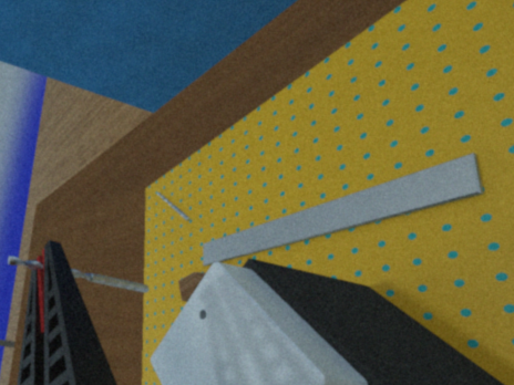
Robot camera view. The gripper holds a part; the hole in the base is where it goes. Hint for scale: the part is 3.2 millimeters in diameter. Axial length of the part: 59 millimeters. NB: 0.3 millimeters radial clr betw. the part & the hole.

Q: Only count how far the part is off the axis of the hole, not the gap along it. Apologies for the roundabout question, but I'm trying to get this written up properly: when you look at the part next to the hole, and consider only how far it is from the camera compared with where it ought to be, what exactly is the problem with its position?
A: It's too far from the camera
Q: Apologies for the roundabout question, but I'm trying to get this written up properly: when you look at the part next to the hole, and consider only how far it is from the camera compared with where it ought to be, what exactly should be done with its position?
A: Move it closer to the camera
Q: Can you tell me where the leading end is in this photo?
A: [146, 288]
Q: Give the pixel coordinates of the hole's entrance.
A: [202, 314]
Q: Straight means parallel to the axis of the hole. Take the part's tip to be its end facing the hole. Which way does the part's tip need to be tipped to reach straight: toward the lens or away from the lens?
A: Toward the lens, by 7°.
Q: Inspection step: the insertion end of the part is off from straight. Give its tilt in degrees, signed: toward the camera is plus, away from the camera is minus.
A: -7°
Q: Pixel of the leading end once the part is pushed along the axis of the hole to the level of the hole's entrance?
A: [197, 298]
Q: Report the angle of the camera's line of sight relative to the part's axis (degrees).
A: 51°
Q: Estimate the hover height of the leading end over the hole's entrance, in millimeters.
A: 24.3 mm
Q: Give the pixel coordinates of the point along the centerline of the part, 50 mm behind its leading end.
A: [31, 264]
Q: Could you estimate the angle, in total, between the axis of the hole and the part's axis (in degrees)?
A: 7°
